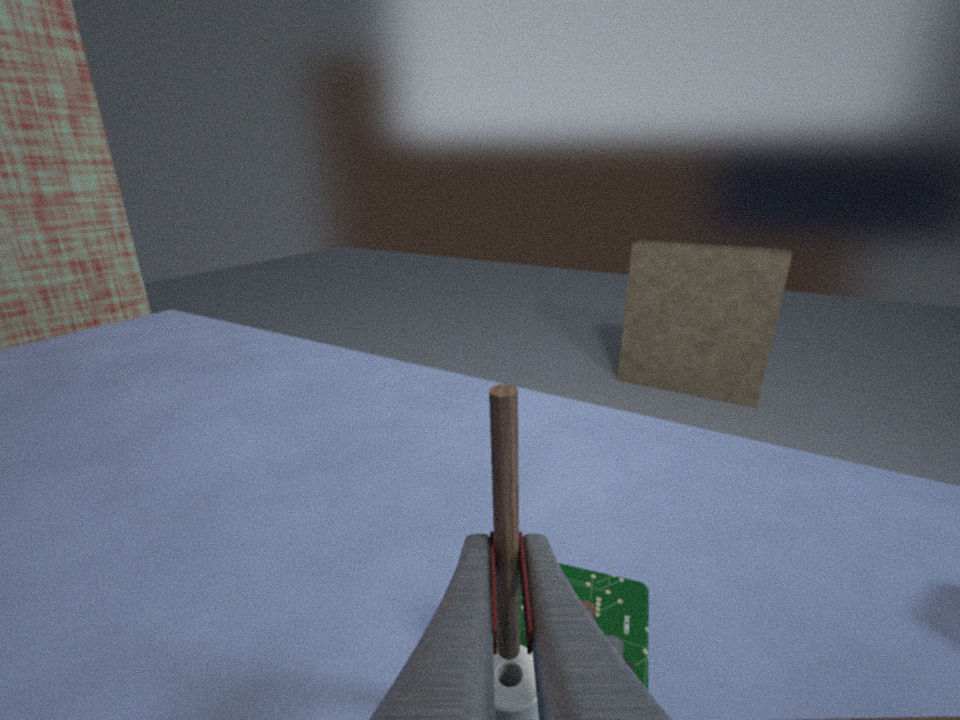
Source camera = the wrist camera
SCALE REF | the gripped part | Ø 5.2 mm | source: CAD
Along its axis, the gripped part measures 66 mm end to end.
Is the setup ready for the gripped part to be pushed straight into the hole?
Not yet. Move the gripped part 1 mm closer to the camera. Then guide it straight in.
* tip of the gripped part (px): [508, 649]
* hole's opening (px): [508, 673]
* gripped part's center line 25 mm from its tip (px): [506, 565]
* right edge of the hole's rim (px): [521, 674]
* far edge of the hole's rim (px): [509, 662]
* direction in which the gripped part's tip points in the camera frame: [0.04, 0.93, 0.38]
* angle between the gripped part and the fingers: 90.9°
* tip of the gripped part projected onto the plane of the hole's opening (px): [508, 667]
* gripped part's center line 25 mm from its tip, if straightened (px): [511, 564]
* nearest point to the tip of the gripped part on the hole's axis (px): [509, 654]
